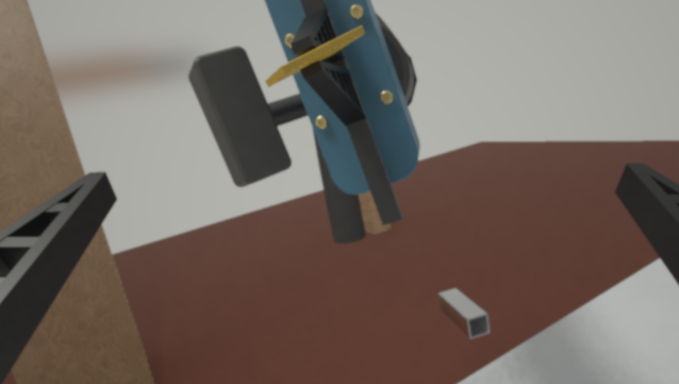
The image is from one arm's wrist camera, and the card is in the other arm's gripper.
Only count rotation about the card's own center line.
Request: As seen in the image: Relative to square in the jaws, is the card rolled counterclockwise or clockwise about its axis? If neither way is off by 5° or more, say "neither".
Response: counterclockwise
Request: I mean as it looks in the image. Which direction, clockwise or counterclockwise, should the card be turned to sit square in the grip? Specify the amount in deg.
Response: clockwise, 8°
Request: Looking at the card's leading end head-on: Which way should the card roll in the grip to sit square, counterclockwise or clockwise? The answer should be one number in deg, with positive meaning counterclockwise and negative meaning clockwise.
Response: -8
